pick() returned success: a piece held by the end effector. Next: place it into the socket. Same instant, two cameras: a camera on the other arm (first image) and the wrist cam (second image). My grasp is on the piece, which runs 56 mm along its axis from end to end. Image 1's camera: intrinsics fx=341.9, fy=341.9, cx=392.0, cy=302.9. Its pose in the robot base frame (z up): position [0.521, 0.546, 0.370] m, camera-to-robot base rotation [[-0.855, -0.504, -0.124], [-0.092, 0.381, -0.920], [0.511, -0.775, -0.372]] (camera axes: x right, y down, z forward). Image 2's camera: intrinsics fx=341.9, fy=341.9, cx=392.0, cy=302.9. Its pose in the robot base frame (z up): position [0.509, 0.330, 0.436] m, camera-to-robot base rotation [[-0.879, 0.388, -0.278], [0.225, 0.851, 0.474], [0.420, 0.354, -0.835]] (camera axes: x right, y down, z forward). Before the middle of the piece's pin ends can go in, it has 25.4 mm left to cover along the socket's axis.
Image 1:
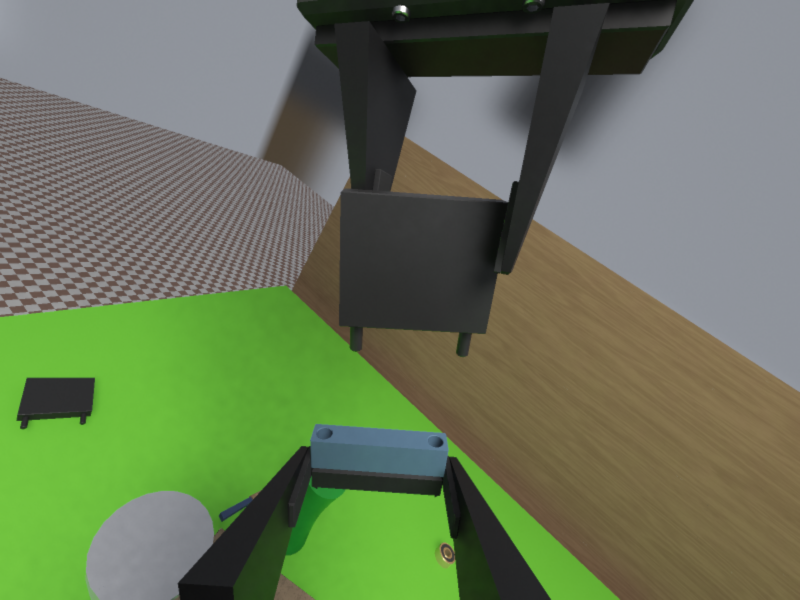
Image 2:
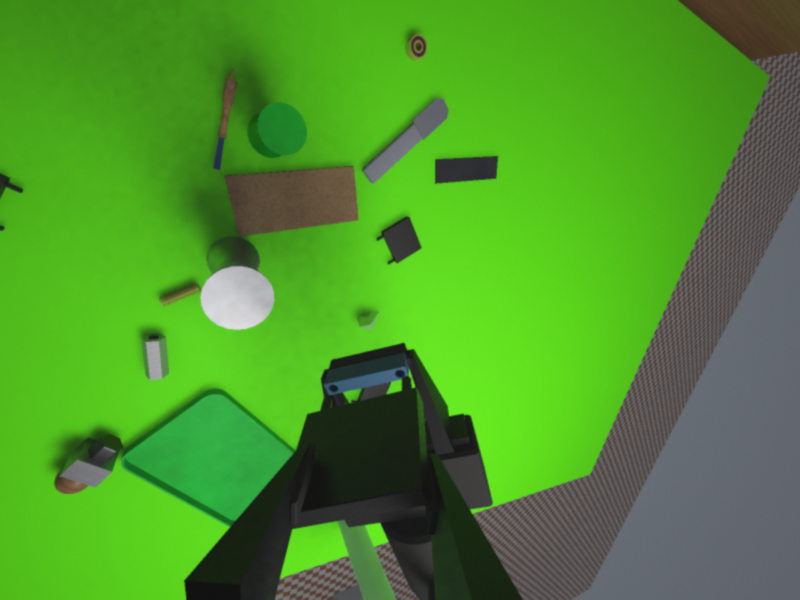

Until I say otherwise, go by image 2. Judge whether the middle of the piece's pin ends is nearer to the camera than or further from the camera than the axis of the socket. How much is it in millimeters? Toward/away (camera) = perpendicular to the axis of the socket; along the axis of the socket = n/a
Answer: 18.7 mm nearer

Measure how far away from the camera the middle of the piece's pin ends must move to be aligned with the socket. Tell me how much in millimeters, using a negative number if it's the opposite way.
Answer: 18.7

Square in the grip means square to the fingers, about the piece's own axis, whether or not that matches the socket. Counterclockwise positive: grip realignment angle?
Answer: -25°

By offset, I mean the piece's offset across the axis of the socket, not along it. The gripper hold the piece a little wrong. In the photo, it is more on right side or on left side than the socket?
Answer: Right side

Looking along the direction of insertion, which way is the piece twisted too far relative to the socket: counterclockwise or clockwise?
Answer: counterclockwise

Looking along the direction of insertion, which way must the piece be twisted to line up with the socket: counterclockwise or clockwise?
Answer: clockwise

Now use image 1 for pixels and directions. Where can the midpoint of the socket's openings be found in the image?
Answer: (380, 437)

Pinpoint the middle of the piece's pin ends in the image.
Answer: (409, 352)

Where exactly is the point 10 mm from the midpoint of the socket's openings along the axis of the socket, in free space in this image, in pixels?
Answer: (381, 414)

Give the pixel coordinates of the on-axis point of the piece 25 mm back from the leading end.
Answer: (415, 288)

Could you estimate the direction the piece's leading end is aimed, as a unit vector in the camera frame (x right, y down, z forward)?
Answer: [-0.07, 0.92, 0.39]

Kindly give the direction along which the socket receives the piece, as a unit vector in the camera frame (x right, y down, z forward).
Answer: [-0.07, 0.92, 0.39]

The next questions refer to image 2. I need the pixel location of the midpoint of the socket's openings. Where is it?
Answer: (366, 381)

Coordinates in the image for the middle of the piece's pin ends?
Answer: (366, 389)

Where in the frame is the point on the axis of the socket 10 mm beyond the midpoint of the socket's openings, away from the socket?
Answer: (364, 394)

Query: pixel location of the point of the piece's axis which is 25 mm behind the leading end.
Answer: (360, 433)

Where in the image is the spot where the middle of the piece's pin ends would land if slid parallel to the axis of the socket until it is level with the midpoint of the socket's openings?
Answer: (370, 355)

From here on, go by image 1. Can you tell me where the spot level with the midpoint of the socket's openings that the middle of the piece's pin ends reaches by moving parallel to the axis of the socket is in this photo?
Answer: (403, 407)
